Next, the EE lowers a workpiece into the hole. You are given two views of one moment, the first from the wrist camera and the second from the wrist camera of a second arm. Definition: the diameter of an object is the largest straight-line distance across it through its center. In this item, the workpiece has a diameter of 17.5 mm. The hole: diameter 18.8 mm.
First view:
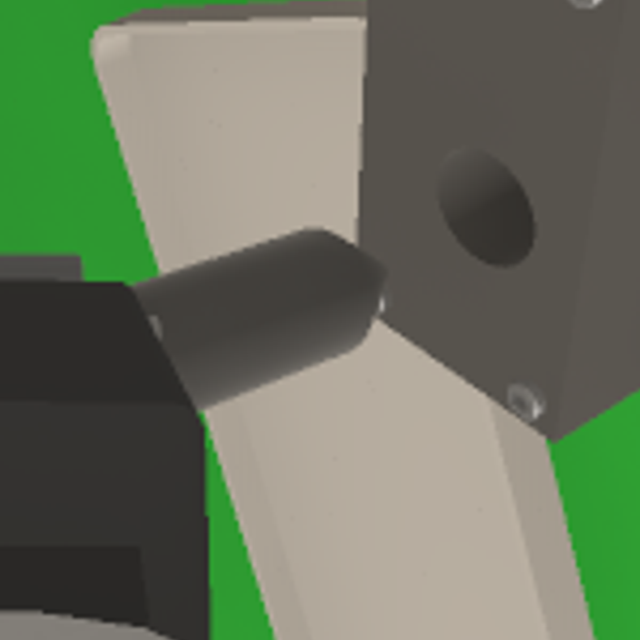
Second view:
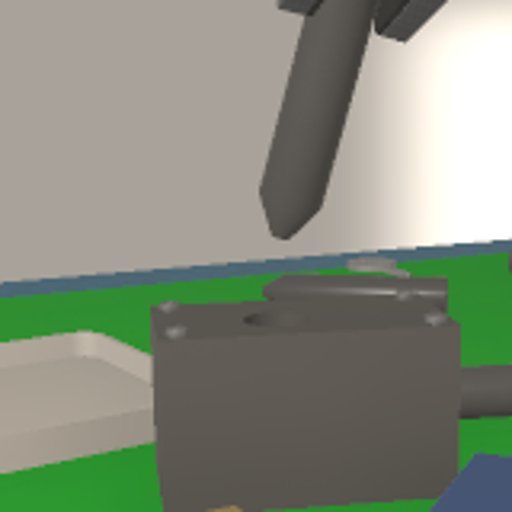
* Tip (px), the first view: (373, 273)
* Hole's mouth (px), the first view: (484, 208)
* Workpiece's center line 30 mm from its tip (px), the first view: (220, 328)
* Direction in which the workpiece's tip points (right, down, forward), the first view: [0.78, -0.24, 0.58]
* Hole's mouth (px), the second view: (277, 319)
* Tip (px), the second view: (280, 237)
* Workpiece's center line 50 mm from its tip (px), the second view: (329, 53)
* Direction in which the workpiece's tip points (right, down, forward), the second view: [-0.26, 0.93, 0.25]
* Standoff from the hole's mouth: 22.9 mm
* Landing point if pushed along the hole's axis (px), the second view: (281, 320)
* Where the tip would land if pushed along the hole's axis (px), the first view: (493, 208)

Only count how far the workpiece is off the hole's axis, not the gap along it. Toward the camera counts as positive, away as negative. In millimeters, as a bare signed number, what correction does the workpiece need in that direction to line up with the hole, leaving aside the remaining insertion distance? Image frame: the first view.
-1.8

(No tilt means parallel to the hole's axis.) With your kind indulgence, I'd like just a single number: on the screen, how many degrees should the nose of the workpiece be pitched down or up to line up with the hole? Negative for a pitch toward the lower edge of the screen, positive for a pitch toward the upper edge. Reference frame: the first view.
+6.1°

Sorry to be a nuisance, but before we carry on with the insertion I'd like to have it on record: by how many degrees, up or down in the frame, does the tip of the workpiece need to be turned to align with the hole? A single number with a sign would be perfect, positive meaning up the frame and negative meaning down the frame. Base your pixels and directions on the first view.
+6.1°

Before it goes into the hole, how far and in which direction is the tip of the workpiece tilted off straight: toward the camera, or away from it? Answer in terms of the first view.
14.7° away from the camera

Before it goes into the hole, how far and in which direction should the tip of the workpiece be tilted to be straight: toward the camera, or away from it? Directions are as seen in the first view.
14.7° toward the camera

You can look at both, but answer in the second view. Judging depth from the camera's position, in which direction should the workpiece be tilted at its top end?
Away from the camera's position

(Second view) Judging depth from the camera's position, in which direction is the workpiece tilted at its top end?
Toward the camera's position
